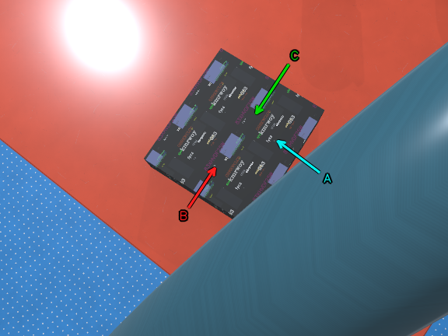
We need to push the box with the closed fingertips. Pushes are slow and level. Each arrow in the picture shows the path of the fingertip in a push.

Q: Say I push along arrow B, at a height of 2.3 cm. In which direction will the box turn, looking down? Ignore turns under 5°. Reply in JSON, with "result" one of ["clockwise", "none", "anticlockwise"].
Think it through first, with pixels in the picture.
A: The push goes from (189, 207) to (214, 168).
In the picture, it goes mostly up.
The center of mass is at (235, 139).
The push's line passes through the center of mass.
Pushing up, through the center of mass, slides it with almost no turn.
Answer: {"result": "none"}
